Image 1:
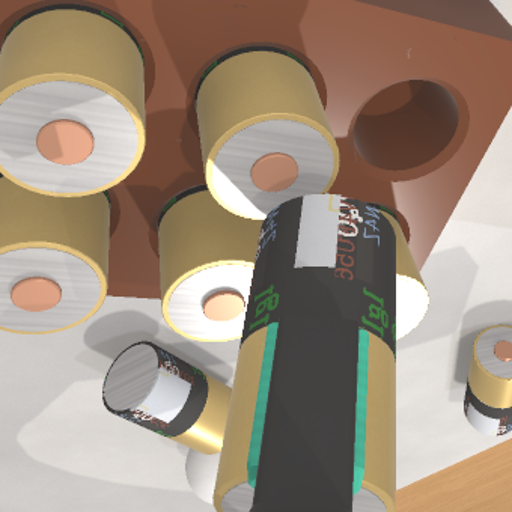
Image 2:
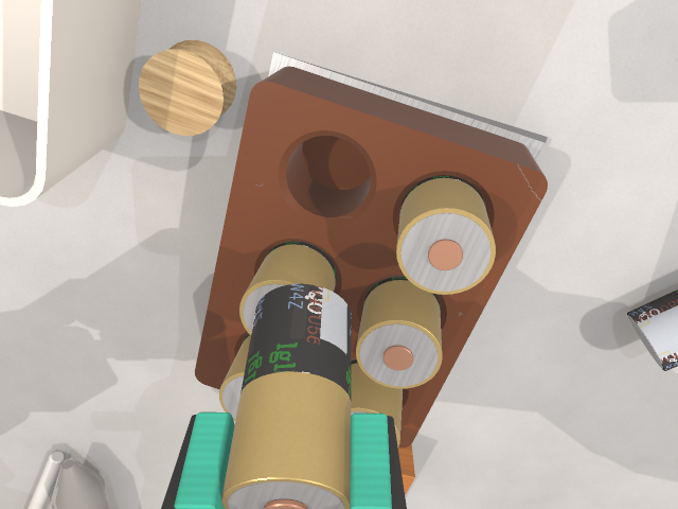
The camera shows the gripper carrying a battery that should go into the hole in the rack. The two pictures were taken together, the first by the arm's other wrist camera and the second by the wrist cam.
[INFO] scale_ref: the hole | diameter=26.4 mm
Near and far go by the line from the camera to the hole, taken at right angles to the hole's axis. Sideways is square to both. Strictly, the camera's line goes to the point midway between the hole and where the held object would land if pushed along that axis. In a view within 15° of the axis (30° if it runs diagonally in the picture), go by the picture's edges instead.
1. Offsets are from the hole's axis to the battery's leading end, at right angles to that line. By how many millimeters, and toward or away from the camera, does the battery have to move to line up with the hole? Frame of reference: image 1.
11.1 mm away from the camera.
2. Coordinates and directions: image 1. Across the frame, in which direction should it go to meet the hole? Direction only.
right
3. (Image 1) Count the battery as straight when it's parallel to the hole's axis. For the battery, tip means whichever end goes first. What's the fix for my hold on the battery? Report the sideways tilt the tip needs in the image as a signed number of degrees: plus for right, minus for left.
-17°
